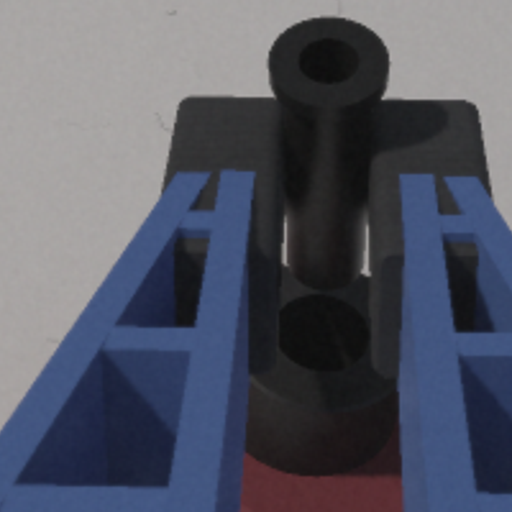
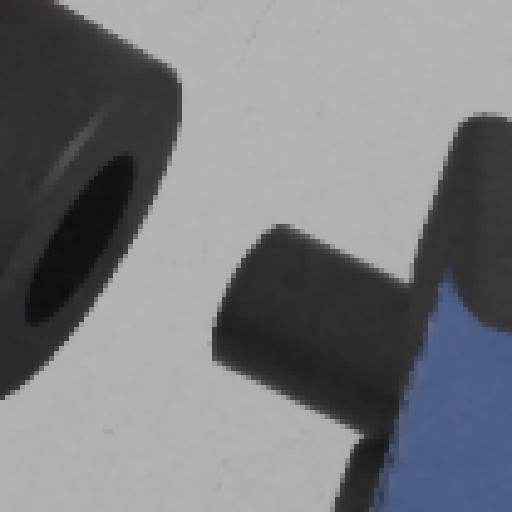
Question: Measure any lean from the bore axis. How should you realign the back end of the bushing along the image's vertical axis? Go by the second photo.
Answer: Tilt it down

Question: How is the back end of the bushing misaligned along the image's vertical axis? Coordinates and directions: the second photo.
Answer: Tilted up

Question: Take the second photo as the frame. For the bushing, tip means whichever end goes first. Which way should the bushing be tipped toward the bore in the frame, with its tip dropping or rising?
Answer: rising

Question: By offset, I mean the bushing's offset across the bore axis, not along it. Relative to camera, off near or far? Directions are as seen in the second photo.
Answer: Far

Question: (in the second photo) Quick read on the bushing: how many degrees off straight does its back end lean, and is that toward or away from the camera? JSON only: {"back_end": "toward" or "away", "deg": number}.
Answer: {"back_end": "toward", "deg": 7.1}

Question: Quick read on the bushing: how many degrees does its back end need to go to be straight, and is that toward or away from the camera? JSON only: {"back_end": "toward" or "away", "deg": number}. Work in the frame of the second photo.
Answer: {"back_end": "away", "deg": 7.1}

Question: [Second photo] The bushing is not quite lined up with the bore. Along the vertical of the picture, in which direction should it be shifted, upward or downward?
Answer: Downward

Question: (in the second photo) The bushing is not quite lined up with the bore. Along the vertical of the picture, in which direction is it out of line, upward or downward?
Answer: Upward

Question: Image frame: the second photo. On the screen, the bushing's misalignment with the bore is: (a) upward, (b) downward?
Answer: (a) upward
